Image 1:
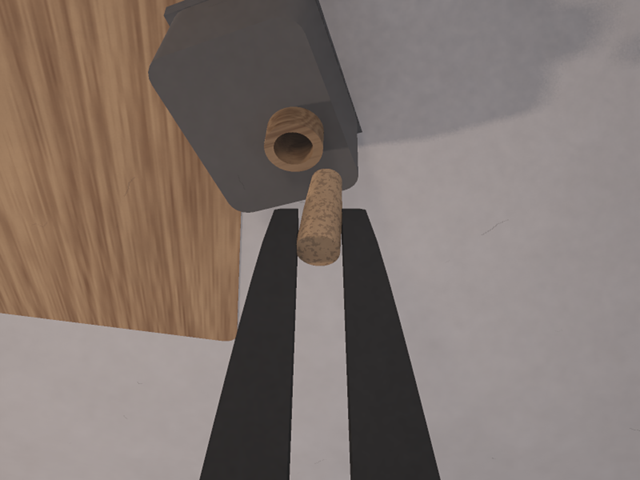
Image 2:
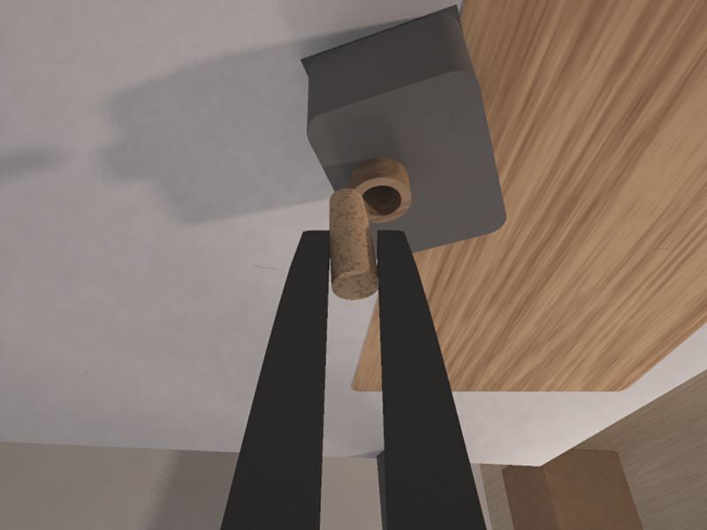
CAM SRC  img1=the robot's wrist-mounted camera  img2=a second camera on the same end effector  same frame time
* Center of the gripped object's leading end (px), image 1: (326, 180)
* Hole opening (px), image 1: (293, 148)
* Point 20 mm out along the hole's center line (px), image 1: (289, 189)
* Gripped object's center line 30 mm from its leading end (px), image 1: (318, 245)
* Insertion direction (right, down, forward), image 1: [0.03, -0.73, 0.68]
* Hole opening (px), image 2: (380, 201)
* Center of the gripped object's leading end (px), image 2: (346, 200)
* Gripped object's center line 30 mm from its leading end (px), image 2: (355, 279)
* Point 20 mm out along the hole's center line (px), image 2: (385, 247)
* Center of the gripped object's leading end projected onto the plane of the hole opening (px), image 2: (345, 184)
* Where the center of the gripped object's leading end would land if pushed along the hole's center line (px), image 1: (327, 166)
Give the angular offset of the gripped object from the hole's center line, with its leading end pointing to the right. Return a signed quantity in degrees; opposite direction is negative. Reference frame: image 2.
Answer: -3
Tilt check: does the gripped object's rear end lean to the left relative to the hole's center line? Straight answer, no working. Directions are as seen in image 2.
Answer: No
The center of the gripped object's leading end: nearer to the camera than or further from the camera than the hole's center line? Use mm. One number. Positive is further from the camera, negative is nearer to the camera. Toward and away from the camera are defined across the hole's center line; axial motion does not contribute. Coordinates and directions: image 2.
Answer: -7.9
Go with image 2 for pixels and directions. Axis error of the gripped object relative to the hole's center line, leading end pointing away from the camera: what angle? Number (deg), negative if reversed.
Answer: -2
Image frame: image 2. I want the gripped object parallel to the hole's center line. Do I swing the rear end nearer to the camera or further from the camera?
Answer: Nearer
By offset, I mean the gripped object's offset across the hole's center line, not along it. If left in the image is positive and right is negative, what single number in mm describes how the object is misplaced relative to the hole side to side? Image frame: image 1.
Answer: -11.7 mm
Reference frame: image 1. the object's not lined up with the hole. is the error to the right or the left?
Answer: to the right
